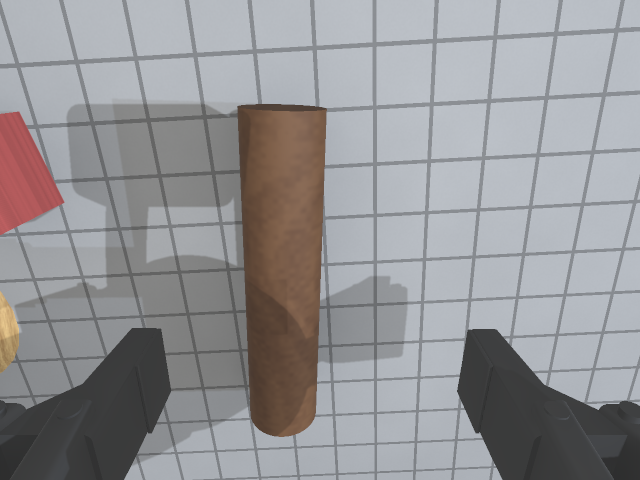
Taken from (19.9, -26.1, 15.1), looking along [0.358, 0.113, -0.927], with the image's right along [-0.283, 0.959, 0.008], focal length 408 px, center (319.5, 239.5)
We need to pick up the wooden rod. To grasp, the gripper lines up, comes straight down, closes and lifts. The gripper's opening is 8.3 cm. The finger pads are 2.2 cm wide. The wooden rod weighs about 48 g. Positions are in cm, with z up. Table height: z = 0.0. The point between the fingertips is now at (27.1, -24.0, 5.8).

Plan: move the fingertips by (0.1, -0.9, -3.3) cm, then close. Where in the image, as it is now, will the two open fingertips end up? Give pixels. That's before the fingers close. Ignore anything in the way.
(171, 296) and (406, 297)

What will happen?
It slips out of the fingers as they lift.

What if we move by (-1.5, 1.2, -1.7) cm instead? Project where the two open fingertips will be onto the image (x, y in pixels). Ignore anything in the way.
(230, 297) and (498, 298)

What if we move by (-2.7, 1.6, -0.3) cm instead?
(244, 286) and (553, 288)

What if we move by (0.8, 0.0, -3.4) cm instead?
(195, 315) and (422, 316)

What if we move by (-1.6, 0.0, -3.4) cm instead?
(207, 260) and (447, 261)
